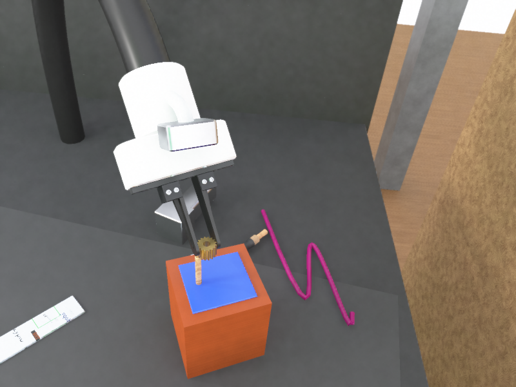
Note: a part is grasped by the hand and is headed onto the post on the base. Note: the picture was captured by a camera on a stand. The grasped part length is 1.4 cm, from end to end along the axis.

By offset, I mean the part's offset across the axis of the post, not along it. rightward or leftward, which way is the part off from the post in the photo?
rightward
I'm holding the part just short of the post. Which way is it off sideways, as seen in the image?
Right.
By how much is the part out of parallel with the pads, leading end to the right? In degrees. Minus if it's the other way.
0
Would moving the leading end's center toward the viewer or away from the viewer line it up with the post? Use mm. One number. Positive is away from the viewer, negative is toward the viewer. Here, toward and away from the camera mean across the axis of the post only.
-3.9
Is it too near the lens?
No
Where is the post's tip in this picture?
(198, 256)
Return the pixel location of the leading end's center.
(206, 253)
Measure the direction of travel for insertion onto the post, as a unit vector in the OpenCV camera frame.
[-0.07, 0.77, 0.64]
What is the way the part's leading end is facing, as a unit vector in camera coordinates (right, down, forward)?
[-0.07, 0.77, 0.64]
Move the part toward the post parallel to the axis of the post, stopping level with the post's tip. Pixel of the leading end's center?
(206, 253)
